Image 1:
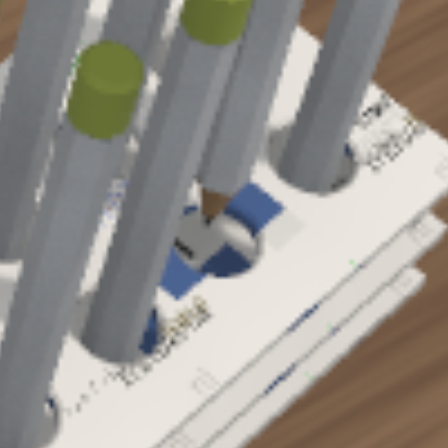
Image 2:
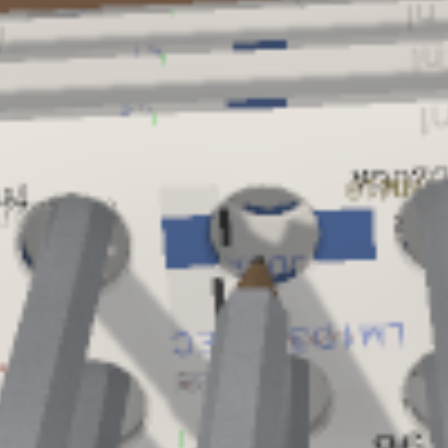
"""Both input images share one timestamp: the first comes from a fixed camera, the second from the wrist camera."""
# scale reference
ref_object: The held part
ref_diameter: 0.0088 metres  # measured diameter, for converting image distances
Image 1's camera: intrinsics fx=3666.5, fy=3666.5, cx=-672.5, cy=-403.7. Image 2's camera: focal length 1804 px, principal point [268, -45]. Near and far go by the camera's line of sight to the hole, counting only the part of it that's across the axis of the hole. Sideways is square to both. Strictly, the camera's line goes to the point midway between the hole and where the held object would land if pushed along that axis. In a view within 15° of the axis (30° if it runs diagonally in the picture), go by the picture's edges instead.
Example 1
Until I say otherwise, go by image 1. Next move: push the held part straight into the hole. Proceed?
Not yet. Tilt the held part's tail end 4 degrees closer to the camera, pivoting on its leading end. Shift the held part 1.9 mm right. Then push it straight in.
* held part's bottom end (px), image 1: [206, 223]
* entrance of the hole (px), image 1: [216, 237]
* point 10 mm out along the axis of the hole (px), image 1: [228, 200]
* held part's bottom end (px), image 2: [259, 257]
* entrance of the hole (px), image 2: [264, 239]
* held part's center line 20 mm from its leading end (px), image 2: [248, 353]
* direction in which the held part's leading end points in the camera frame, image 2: [0.06, -0.40, 0.92]
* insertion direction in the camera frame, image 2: [0.02, -0.35, 0.94]
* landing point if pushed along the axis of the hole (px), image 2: [259, 256]
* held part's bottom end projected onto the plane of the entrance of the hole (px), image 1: [206, 224]
